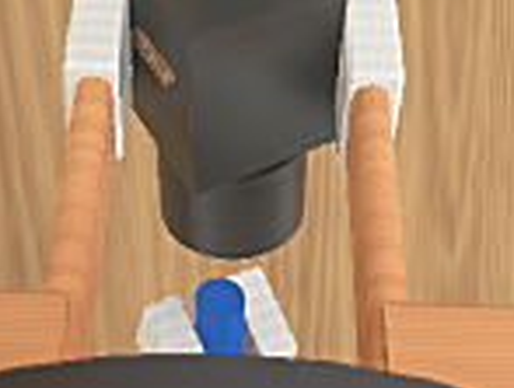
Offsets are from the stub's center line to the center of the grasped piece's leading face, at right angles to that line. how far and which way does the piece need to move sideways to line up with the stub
1.4 mm left

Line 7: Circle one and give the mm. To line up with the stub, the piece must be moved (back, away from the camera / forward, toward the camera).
Back, away from the camera, 1.9 mm

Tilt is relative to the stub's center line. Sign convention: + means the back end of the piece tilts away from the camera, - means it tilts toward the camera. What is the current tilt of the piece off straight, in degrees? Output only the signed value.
+2
